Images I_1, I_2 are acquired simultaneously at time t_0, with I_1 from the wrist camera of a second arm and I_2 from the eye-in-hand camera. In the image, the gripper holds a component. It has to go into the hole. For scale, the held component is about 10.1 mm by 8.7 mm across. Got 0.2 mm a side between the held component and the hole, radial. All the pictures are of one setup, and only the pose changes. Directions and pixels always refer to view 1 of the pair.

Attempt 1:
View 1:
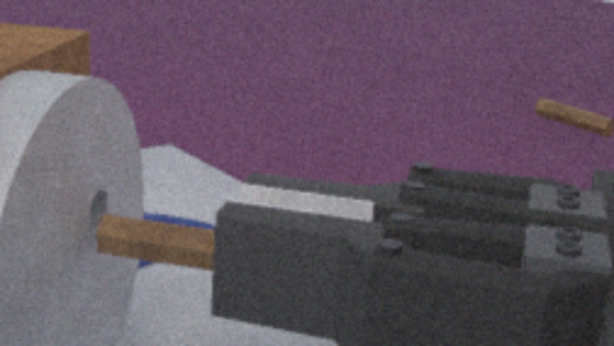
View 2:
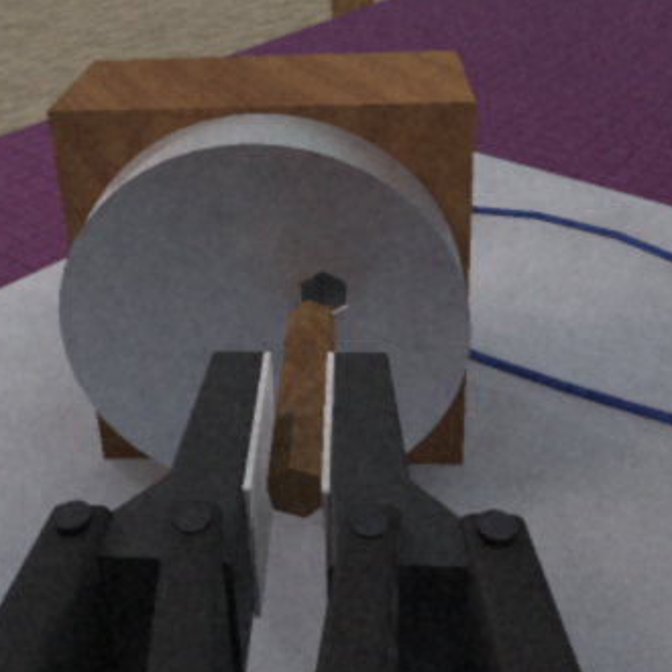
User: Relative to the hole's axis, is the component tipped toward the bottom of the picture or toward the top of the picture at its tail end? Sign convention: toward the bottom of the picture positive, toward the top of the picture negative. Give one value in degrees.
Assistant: -0.5

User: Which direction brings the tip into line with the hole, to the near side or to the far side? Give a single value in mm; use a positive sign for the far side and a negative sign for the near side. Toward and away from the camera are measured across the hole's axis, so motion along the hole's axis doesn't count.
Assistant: +0.2
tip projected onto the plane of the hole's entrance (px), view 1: (94, 232)

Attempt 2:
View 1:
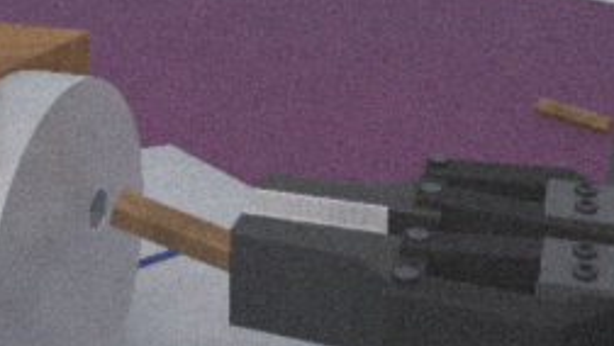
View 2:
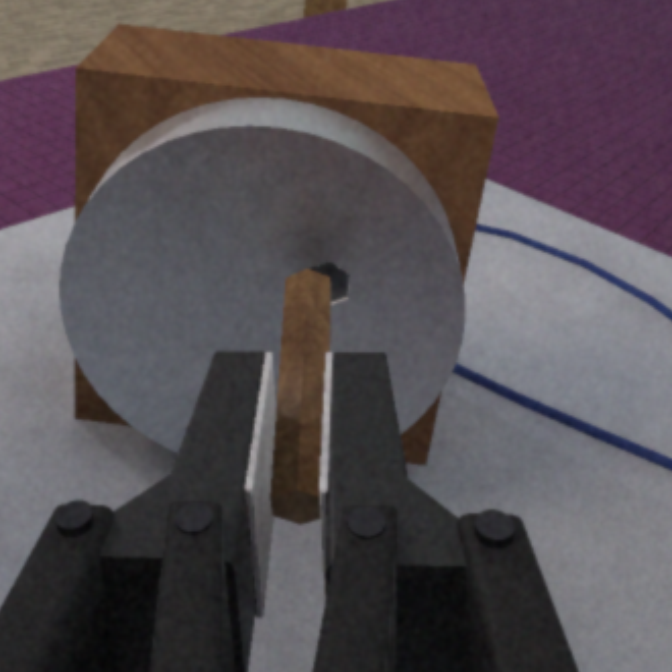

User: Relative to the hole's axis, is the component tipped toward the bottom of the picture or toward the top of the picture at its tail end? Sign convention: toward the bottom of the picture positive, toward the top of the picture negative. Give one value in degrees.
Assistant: +12.5

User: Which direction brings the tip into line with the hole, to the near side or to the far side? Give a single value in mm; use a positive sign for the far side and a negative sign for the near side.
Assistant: +4.5
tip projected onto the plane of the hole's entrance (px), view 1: (92, 203)
